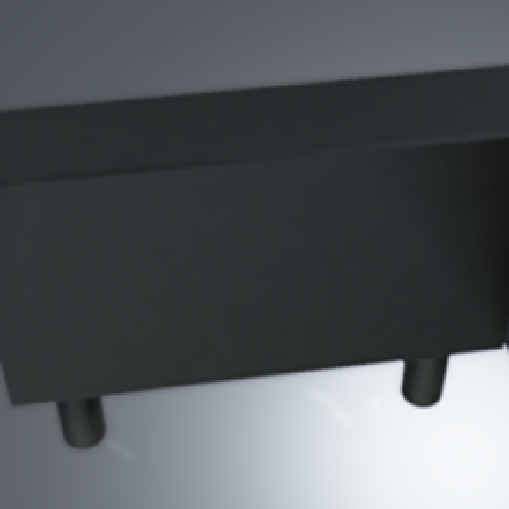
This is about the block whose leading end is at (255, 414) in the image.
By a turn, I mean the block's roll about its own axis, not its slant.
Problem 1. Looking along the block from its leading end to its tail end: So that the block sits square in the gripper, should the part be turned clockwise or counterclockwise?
counterclockwise
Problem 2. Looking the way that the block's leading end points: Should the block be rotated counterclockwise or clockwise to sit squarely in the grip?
clockwise
